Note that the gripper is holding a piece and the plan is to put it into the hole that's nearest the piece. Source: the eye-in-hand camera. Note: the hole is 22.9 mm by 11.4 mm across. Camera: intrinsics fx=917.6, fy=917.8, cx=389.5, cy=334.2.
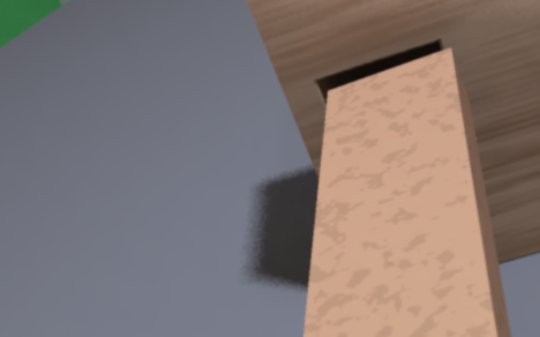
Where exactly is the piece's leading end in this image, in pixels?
(399, 97)
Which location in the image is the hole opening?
(386, 90)
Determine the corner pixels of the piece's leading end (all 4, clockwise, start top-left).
(328, 91), (451, 47), (470, 104), (351, 144)
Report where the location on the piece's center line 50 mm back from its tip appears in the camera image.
(406, 259)
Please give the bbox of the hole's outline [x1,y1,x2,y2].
[316, 41, 455, 137]
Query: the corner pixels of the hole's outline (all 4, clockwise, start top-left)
(316, 81), (439, 41), (455, 99), (337, 137)
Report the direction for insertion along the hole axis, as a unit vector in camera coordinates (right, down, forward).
[-0.05, -0.61, 0.79]
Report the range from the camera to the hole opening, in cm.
17.3 cm
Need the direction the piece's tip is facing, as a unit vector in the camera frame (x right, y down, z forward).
[-0.01, -0.63, 0.78]
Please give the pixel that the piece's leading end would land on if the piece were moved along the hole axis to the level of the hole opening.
(397, 81)
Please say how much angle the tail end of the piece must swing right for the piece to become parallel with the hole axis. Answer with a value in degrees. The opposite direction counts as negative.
3
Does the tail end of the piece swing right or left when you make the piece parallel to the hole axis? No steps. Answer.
Right
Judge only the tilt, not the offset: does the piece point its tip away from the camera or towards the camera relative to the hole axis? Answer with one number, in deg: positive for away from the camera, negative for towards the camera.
-1
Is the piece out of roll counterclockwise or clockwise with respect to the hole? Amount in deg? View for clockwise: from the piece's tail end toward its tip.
Counterclockwise, 3°
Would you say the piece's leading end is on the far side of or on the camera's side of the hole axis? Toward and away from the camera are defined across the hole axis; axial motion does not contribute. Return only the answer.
Camera's side
